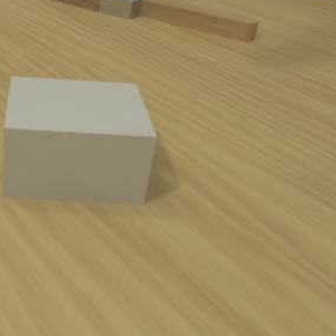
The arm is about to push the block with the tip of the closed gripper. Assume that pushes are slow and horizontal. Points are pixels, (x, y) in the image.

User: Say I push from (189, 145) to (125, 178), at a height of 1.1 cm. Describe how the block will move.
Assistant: It slides, and turns clockwise by about 30° (seen from above).
